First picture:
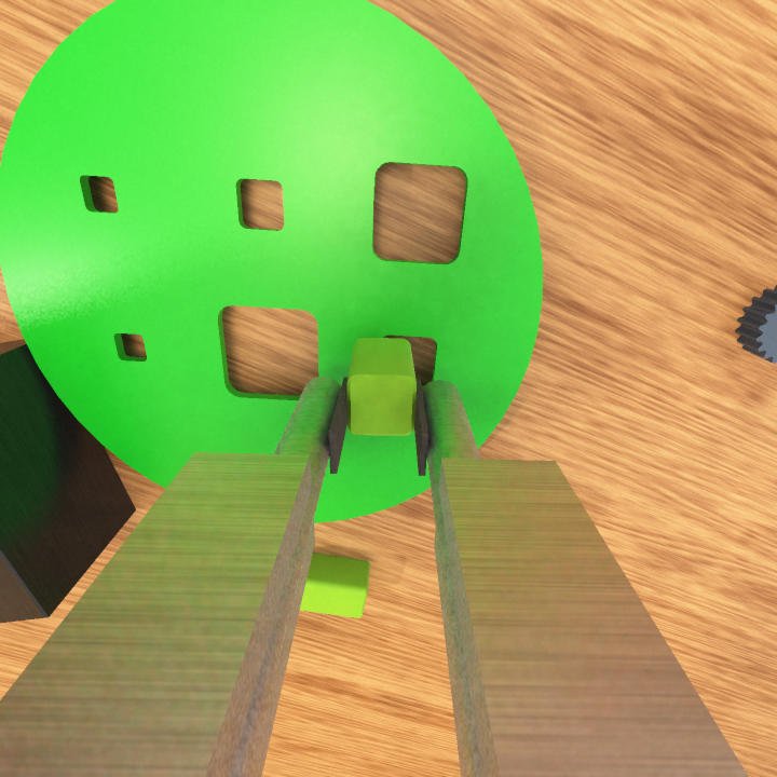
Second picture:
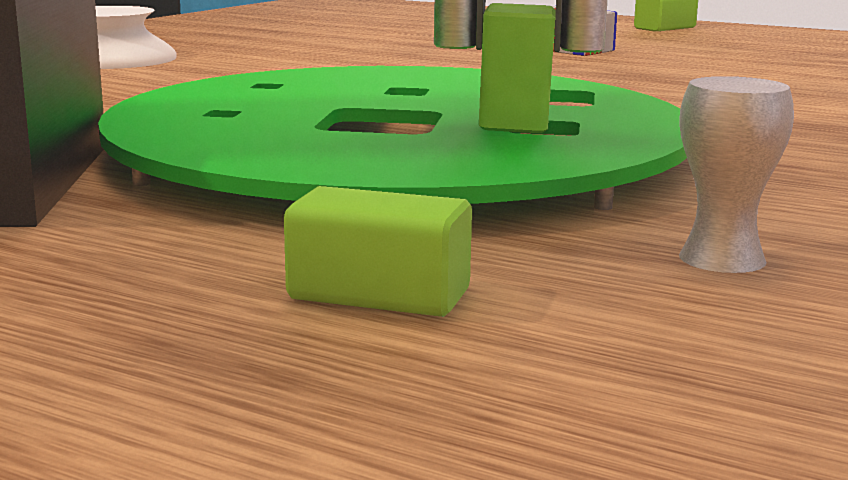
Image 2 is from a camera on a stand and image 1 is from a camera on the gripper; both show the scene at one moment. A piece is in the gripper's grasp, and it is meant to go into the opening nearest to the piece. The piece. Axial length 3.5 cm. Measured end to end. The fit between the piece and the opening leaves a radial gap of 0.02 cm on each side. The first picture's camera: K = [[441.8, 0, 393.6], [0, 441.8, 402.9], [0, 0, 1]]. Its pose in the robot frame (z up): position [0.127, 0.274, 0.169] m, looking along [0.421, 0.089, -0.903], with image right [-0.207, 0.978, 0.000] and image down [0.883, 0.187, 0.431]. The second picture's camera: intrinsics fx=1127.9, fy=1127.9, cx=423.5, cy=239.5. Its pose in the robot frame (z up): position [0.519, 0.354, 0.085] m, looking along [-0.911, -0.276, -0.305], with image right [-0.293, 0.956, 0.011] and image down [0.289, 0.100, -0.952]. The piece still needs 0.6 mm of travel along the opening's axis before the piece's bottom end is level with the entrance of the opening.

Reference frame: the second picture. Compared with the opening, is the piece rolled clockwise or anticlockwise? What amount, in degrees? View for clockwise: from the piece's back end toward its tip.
anticlockwise, 2 degrees
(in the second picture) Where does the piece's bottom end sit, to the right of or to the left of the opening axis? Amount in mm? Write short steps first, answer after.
Tip at [513, 124], opening at [544, 127]
Gap along the axis ≈ 0.6 mm
Pushed straight in, it lands at [513, 126]
Its miss has a component of 30.9 px to the left
Scale that way ≈ 3.27 px/mm
Offset = 30.9 / 3.27 = 9.4 mm
So: left, 9.4 mm
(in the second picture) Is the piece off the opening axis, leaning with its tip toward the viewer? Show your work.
If it were straight, the piece would be seen about 78° from end-on
It's seen about 76° from end-on
Its back end leans 78 - 76 = 2° toward the viewer, so its tip points away from the viewer
So: no
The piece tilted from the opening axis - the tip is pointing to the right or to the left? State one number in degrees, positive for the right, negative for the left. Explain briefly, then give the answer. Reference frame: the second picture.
Tip at [513, 124]
30 mm back along its center line: [519, 26]
If it were straight, that would be at [517, 25]
The difference has a component of 2.1 px to the right
At about 3.36 px/mm, that's 2.1 / 3.36 = 0.6 mm
Its back end leans asin(0.6 / 30) = 1° that way, so its tip points to the left
So: -1
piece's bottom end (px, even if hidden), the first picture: [381, 363]
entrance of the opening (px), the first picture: [407, 363]
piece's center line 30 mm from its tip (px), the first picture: [381, 400]
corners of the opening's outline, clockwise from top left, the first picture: [380, 334], [438, 337], [432, 390], [377, 387]
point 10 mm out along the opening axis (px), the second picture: [546, 95]
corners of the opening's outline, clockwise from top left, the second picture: [512, 119], [580, 121], [578, 136], [507, 133]
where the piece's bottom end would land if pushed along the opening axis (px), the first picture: [381, 363]
